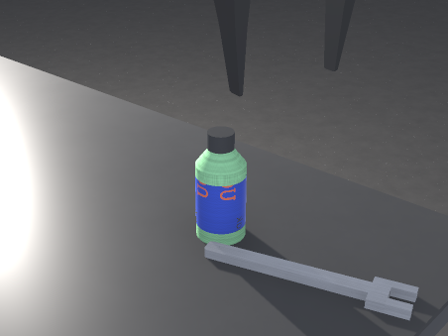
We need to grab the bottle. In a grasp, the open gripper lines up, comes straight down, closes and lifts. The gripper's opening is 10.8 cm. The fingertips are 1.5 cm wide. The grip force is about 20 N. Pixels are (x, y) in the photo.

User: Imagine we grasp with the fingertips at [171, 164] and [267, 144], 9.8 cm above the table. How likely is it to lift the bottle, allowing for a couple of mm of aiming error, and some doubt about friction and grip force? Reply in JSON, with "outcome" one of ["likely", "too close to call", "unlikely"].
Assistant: {"outcome": "likely"}
